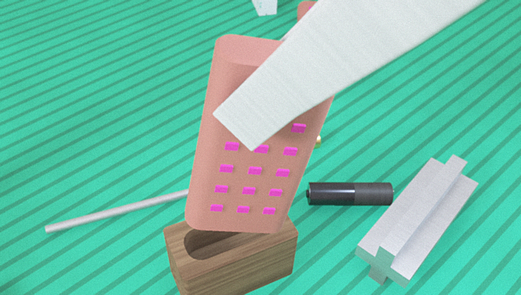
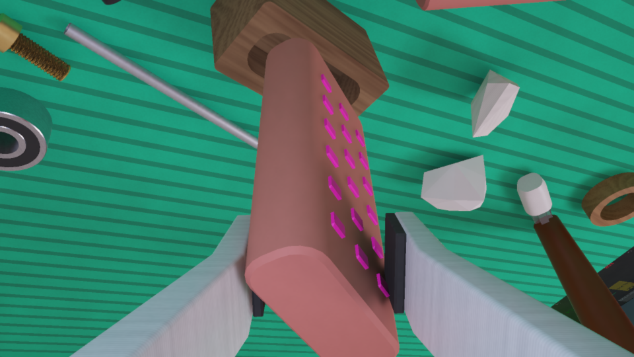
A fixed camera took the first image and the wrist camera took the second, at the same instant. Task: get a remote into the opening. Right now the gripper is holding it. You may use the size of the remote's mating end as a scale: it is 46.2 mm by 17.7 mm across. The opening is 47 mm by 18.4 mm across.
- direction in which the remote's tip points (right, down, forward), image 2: [-0.03, -0.64, 0.77]

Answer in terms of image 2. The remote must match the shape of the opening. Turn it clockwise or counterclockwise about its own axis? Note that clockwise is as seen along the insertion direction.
counterclockwise

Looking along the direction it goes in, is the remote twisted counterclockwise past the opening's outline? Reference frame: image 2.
No.
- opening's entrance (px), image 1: (231, 231)
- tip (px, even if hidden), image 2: (316, 96)
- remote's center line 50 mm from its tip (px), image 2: (321, 192)
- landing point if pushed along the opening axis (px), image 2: (309, 71)
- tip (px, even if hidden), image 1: (234, 217)
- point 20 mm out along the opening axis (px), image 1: (230, 207)
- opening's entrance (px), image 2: (306, 77)
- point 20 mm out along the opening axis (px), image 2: (315, 112)
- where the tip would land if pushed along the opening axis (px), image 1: (234, 235)

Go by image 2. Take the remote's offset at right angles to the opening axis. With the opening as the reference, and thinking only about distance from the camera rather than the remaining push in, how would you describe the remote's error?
Closer to the camera than the target

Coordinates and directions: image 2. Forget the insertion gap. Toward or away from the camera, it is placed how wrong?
Too much toward the camera
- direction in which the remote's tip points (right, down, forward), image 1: [-0.22, 0.73, 0.65]
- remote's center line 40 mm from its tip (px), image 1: (252, 156)
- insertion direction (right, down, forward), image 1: [-0.03, 0.69, 0.73]

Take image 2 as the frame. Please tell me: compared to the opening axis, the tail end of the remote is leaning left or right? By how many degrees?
left, 6°

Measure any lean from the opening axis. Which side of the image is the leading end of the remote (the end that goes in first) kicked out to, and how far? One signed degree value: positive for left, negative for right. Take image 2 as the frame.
-6°

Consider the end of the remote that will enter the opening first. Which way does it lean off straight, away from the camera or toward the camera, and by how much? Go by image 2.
Away from the camera, 10°

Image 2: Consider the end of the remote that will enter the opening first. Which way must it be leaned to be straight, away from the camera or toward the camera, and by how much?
Toward the camera, 10°

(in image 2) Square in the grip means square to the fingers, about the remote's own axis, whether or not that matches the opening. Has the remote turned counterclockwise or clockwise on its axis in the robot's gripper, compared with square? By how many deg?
counterclockwise, 29°
